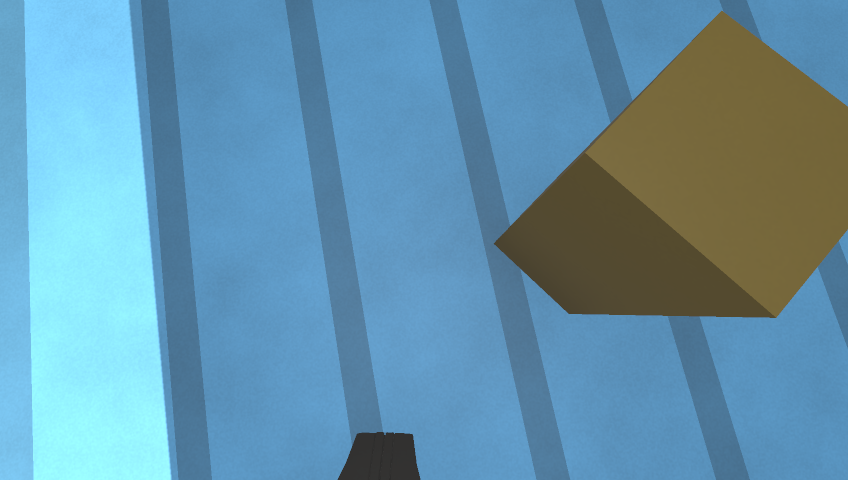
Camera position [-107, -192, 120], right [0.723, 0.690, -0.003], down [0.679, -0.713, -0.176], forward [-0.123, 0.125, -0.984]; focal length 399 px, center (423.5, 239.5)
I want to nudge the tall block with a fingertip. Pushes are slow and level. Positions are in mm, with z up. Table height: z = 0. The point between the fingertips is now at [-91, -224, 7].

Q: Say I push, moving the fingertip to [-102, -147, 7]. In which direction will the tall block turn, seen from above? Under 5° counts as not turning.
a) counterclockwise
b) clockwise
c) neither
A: b

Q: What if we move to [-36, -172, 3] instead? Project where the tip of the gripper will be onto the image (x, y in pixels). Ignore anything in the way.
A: [662, 438]

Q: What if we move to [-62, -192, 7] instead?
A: [547, 427]
